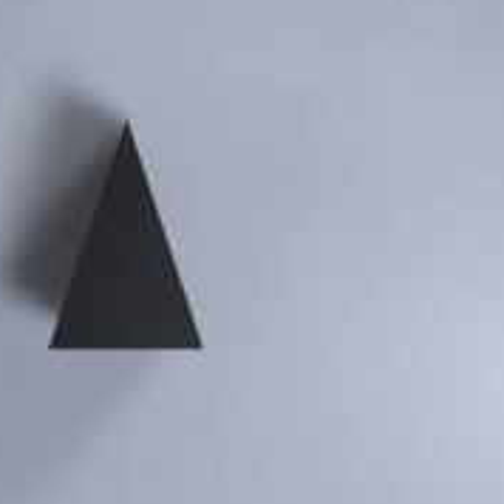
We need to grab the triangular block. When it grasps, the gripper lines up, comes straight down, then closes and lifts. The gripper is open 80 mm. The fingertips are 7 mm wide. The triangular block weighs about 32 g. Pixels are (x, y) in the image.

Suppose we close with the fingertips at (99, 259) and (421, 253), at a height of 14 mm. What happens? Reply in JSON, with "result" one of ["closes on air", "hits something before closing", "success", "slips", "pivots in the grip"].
{"result": "hits something before closing"}
